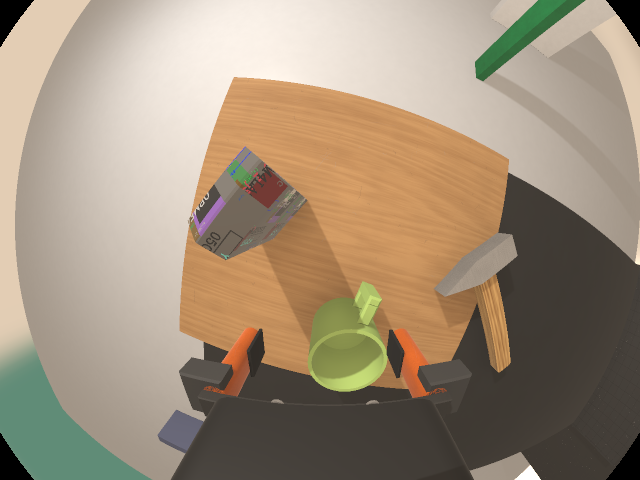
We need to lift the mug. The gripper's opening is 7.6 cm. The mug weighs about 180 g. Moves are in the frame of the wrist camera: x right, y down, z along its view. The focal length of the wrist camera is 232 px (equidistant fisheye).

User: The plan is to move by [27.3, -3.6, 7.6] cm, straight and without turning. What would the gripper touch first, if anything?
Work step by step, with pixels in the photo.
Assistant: Path of the gripper's tip: [325, 343] to [536, 260]
Height above the table: 12.9 cm to 4.3 cm
Nothing is in the way.
Answer: Nothing
